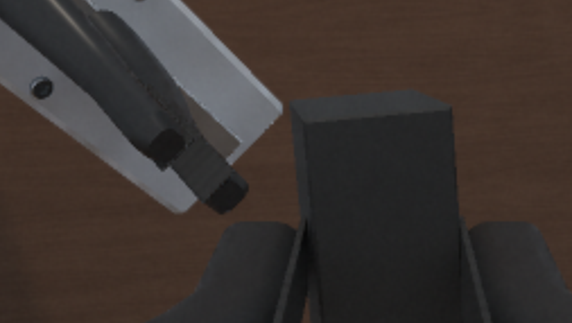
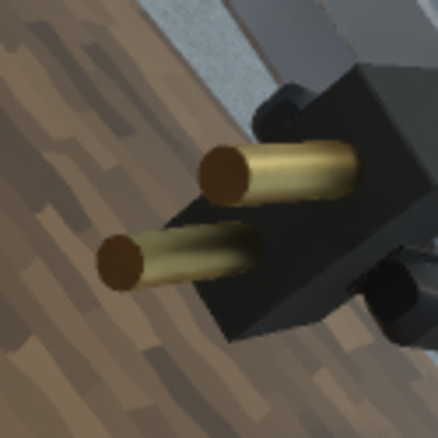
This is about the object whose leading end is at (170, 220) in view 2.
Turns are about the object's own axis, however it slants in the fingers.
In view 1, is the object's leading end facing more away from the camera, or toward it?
away
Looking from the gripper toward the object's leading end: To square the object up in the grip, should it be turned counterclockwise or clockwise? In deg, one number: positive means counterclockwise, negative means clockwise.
-5
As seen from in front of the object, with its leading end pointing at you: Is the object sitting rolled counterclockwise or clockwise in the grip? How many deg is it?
5° clockwise
